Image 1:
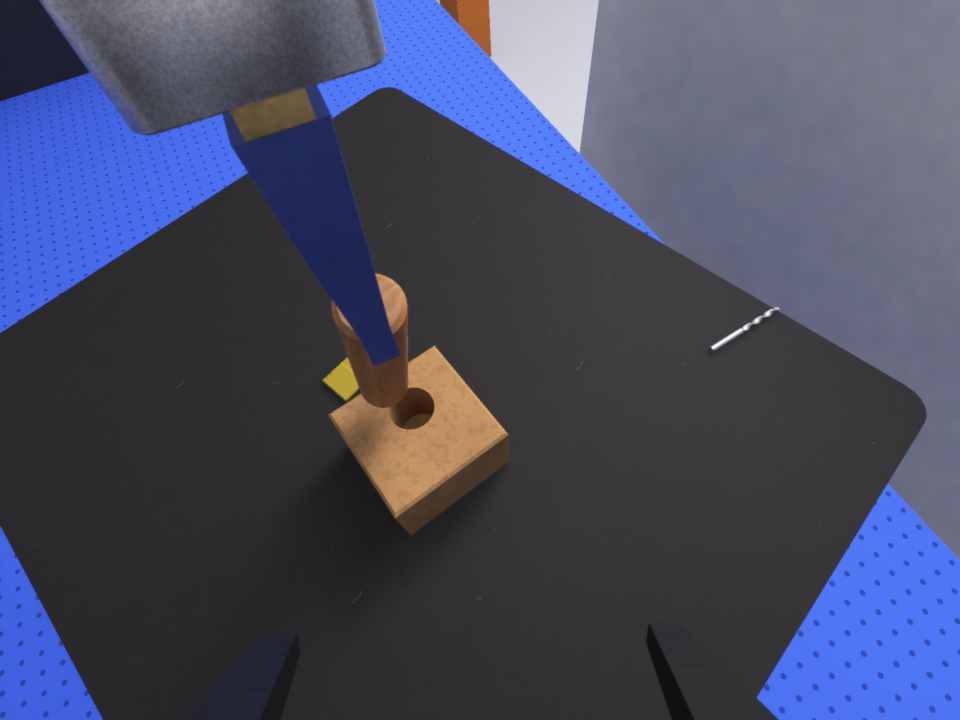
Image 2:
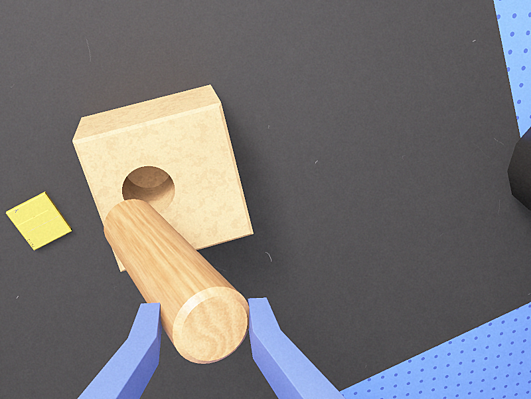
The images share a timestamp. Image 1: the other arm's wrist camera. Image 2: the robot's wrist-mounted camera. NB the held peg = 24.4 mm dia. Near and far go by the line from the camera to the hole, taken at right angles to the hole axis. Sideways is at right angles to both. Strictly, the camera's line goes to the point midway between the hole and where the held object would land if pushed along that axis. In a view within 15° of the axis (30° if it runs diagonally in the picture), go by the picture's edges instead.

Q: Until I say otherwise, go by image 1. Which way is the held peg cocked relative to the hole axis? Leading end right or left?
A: left
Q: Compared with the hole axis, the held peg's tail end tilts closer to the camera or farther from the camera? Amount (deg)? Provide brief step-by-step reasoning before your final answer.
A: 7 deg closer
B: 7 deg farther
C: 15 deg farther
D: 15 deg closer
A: Leading end at (384, 385)
30 mm back along its center line: (381, 368)
If it were straight, that would be at (369, 356)
The difference has a component of 14.4 px closer to the camera
At about 1.85 px/mm, that's 14.4 / 1.85 = 7.8 mm
Its tail end leans asin(7.8 / 30) = 15° that way, so its leading end points farther from the camera
Answer: D
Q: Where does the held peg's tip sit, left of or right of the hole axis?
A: left
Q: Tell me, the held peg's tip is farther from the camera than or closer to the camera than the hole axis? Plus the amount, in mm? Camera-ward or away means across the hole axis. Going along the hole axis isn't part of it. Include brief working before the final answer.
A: Image 1: leading end at (384, 385), hole at (411, 408)
Image 2: leading end at (130, 224), hole at (148, 190)
Let g be the gap along the axis, d the offset away from image 1's camera, and s the offset to the right in image 1
s ≈ -7.8 mm
In image 1 it looks 16.2 mm out along the axis: 0.44 g + 0.9 d + 0.03 s = 16.2
In image 2 it looks -8.3 mm across the axis (right is positive): -1.0 d - 0.08 s = -8.3
Solving: g = 19.1 mm, d = 8.9 mm
Answer: 8.9 mm farther
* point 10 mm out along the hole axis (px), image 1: (408, 400)
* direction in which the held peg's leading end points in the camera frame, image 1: [-0.13, 0.30, 0.94]
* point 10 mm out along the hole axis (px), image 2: (149, 198)
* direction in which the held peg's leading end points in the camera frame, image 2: [-0.44, -0.26, 0.86]
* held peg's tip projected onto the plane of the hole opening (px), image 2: (131, 208)
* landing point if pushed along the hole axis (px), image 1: (392, 400)
